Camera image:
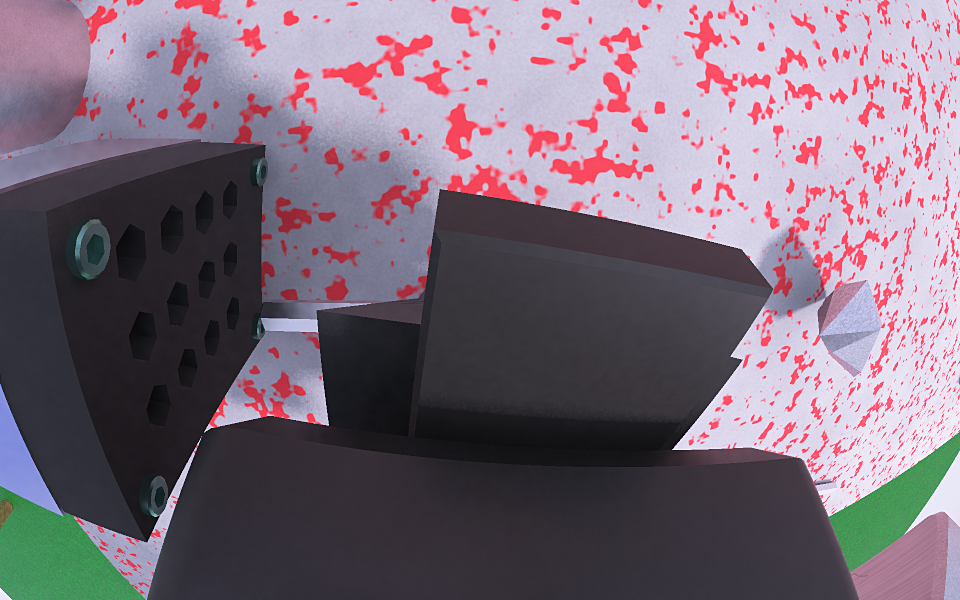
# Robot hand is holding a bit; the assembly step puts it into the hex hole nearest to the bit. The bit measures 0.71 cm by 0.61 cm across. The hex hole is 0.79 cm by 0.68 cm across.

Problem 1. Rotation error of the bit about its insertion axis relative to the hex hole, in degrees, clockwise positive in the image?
-16
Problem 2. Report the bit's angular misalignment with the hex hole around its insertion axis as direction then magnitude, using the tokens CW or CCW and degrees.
CCW 16
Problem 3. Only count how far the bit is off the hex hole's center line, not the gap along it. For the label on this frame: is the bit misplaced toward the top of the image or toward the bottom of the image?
Top
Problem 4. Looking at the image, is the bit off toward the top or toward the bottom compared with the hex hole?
It's off toward the top of the image.
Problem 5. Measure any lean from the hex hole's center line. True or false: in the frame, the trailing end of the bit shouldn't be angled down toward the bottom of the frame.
False
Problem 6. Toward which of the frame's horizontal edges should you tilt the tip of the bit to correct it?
Toward the top edge
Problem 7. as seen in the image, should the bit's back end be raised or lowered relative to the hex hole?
it should be lowered.
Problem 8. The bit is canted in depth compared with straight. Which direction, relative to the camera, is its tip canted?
Away from the camera
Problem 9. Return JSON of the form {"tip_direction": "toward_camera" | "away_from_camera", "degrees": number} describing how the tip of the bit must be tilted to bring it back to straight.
{"tip_direction": "toward_camera", "degrees": 9}
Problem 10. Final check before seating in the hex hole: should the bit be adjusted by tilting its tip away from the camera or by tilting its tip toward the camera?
It should be adjusted by tilting its tip 9° toward the camera.
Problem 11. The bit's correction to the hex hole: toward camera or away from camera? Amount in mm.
Toward camera, 2.5 mm.
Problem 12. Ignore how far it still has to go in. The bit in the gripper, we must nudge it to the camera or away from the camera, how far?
To the camera, 2.5 mm.
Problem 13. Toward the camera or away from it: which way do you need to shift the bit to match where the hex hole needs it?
Toward
